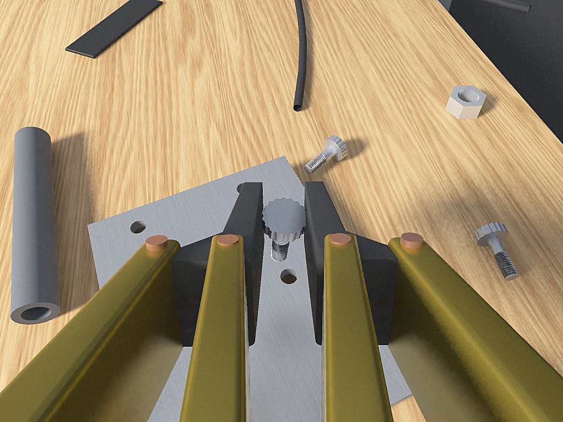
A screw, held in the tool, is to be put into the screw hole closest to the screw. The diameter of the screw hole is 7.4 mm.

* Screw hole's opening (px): [288, 276]
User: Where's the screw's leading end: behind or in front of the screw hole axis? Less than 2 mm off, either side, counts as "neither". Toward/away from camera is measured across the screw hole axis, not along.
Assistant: In front
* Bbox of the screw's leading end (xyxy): [270, 248, 286, 262]
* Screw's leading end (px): [278, 255]
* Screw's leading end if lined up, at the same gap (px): [286, 239]
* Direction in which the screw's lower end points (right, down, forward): [-0.08, 0.58, 0.81]
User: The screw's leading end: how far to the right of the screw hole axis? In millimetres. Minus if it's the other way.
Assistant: -3
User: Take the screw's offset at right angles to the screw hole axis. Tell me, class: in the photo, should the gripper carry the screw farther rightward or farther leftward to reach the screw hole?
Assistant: It should carry it farther rightward.
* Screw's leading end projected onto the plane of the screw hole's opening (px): [281, 290]
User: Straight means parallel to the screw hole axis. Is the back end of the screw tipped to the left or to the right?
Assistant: right
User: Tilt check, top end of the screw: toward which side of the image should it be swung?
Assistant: Left
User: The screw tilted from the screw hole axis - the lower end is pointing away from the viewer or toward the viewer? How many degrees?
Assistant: Away, 1°
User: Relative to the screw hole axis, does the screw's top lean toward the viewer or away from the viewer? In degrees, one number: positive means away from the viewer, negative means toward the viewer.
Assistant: -1
